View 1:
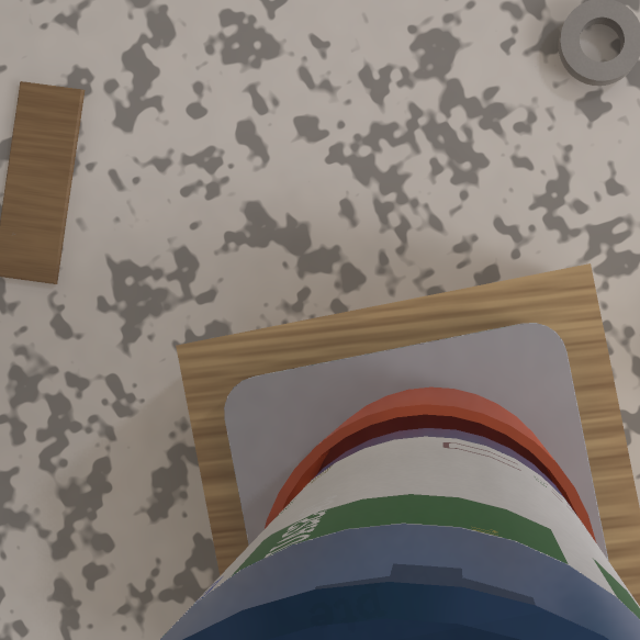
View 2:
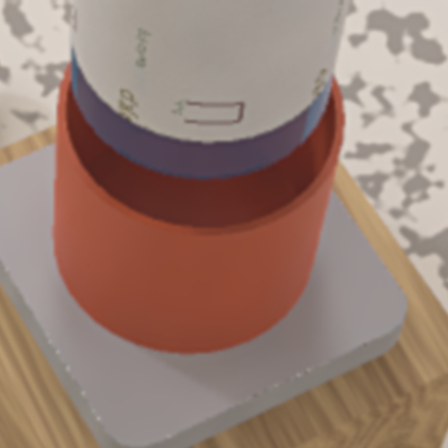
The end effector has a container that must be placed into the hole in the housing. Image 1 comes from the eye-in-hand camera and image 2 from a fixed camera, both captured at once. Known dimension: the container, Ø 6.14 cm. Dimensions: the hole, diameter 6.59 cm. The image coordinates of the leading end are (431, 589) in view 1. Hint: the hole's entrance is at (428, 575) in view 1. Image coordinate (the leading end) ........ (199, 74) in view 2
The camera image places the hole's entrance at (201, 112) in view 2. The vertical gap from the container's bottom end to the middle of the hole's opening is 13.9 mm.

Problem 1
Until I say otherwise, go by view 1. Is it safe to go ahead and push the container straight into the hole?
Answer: Yes. It's lined up and straight, so guide it straight in.
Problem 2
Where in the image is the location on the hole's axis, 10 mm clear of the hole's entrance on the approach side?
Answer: (426, 590)
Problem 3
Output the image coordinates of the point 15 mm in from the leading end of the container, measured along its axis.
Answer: (429, 614)
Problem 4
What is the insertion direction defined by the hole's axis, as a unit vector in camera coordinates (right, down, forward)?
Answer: [0.02, 0.02, 1.00]
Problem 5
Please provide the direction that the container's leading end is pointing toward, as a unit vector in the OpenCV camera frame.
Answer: [0.02, 0.02, 1.00]
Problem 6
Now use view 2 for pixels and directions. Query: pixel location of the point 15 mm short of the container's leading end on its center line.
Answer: (205, 33)
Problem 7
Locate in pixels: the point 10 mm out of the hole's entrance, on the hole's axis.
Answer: (204, 86)
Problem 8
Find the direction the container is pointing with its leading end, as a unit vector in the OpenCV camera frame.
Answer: [-0.02, 0.39, 0.92]
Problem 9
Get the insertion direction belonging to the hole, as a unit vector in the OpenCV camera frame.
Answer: [-0.02, 0.39, 0.92]
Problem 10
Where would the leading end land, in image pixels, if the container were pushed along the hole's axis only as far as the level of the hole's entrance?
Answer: (195, 110)
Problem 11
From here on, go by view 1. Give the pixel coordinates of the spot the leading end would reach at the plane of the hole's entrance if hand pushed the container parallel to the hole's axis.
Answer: (432, 570)
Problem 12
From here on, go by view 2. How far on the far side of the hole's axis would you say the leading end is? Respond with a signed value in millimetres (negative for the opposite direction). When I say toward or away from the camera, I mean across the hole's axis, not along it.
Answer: 0.3
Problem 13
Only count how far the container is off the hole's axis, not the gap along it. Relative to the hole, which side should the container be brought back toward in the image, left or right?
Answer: Right
